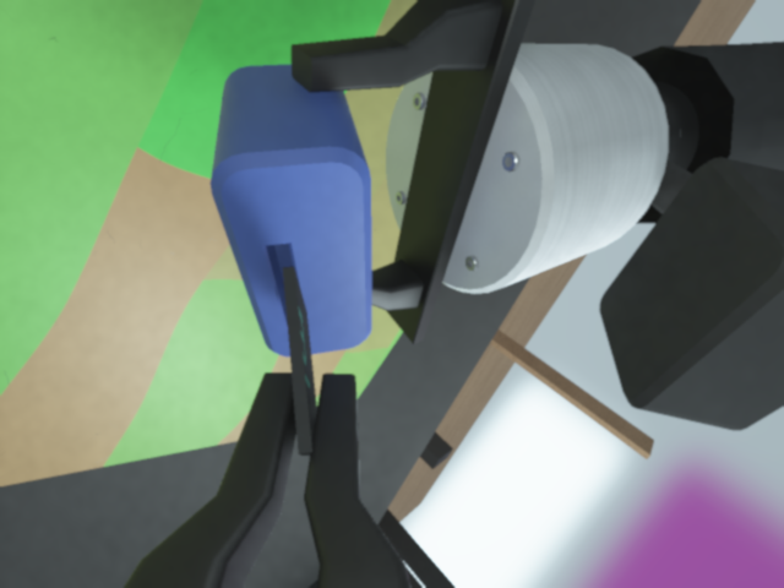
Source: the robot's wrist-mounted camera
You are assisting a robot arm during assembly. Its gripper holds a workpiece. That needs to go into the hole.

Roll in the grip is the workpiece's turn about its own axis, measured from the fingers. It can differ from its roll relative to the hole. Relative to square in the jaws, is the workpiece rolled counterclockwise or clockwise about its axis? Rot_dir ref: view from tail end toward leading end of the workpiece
clockwise
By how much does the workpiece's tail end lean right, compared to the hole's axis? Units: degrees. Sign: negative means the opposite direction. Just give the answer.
1
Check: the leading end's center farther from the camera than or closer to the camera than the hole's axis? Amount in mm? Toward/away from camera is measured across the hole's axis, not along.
closer, 4.0 mm
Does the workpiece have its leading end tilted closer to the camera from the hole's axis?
yes
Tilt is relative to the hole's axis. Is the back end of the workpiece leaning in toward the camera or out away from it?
away
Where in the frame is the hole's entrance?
[288, 291]
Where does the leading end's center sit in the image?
[296, 292]
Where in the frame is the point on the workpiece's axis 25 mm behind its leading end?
[308, 415]
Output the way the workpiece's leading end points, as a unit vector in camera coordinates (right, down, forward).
[-0.17, -0.92, 0.34]
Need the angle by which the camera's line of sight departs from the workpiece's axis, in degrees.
67°
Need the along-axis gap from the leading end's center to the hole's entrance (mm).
4.1 mm
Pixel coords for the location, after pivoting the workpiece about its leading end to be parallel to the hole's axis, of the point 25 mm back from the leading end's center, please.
[305, 401]
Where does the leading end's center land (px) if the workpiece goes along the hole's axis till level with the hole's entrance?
[295, 278]
